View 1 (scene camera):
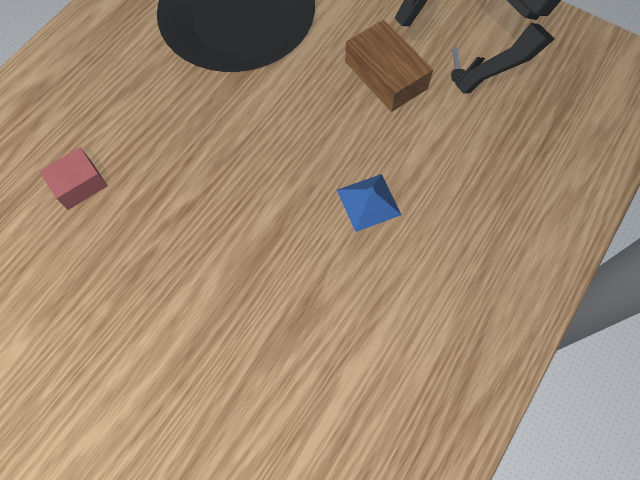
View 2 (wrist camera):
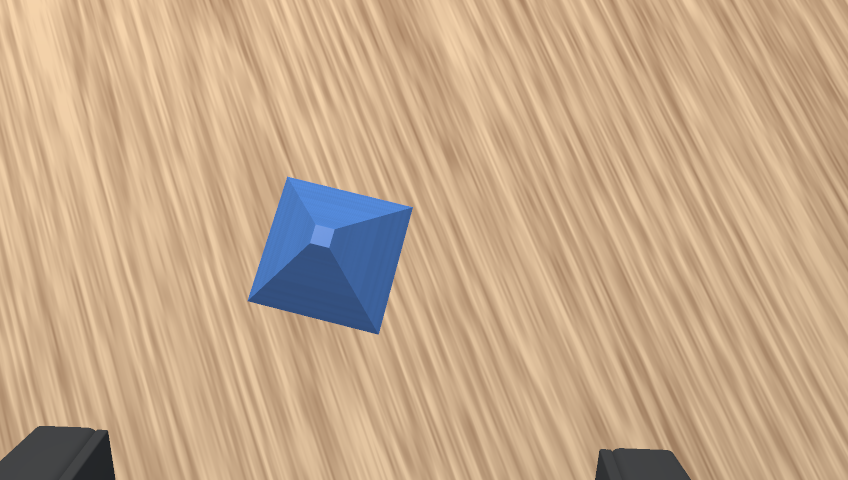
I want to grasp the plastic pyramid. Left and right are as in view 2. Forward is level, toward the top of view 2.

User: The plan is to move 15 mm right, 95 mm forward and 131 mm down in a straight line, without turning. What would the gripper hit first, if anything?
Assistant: Nothing
